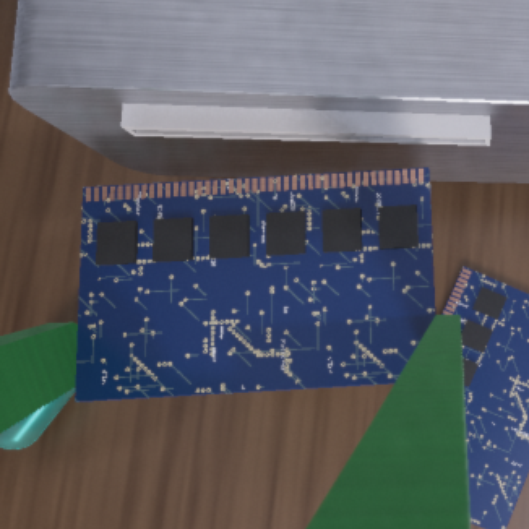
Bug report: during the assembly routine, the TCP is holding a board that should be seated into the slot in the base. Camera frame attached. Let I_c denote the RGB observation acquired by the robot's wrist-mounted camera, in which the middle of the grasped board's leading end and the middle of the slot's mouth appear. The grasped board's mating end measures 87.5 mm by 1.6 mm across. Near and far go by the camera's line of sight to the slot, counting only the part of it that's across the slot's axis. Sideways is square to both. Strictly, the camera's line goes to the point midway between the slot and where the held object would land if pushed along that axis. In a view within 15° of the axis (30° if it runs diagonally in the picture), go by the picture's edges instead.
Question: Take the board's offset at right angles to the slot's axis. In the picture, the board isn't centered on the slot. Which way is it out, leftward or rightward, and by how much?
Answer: Leftward, 13.1 mm
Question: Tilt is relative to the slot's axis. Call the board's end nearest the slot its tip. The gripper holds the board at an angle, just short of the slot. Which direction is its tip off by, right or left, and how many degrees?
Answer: Left, 2 degrees
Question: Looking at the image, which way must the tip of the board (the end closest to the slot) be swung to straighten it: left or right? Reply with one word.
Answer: right
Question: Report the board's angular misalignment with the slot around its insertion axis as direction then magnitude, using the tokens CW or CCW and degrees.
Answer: CCW 6
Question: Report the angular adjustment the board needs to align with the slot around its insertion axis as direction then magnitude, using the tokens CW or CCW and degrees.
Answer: CW 6
